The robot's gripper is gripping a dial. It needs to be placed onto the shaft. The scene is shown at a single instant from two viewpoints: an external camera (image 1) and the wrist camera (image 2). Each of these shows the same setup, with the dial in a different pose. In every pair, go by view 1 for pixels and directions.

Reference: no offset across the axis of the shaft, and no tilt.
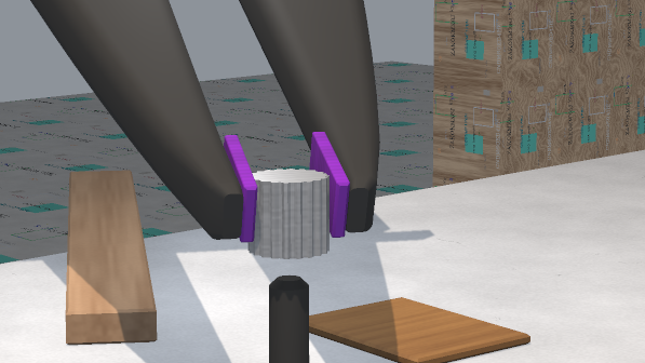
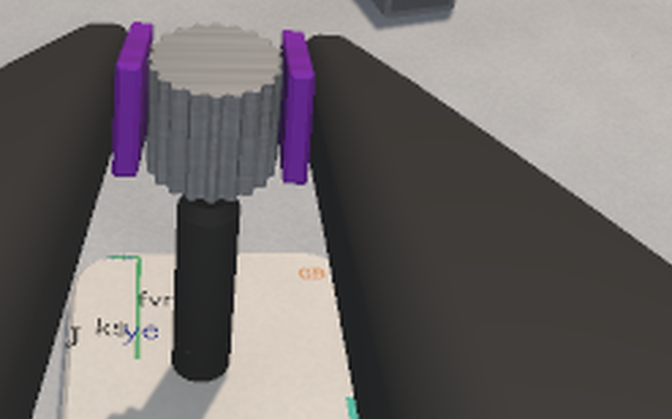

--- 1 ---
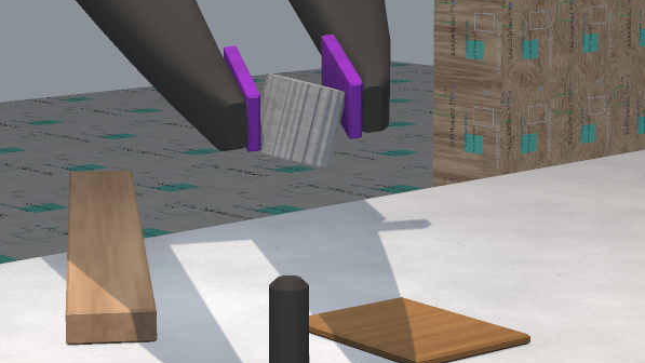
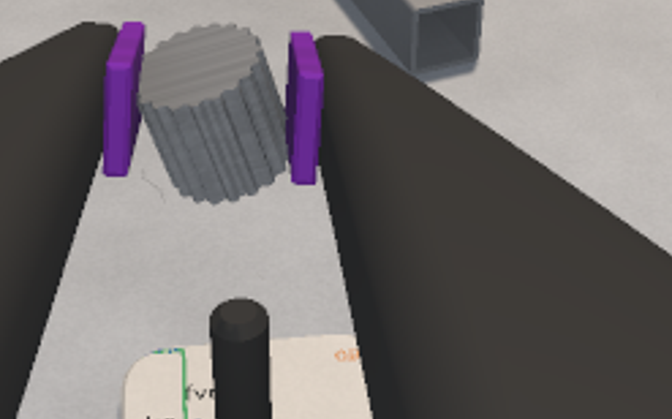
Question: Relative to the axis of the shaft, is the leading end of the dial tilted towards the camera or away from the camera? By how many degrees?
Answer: Towards, 5.6 degrees
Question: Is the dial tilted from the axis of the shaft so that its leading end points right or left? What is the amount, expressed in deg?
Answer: Left, 13.8 degrees
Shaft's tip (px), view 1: [288, 278]
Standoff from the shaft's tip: 21.6 mm
